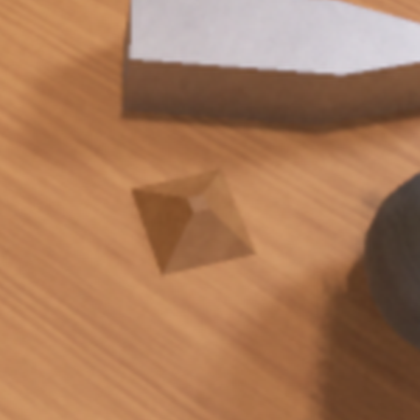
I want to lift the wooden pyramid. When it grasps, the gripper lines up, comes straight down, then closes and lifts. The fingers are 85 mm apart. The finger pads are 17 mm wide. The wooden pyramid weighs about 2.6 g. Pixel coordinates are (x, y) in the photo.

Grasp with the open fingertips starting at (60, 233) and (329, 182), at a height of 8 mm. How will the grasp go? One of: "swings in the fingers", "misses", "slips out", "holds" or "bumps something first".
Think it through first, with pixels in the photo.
Way in: clear.
The fingers overlap it by 4 mm from their tips.
They meet a corner or a slope.
That's too steep for friction to hold.
Answer: slips out
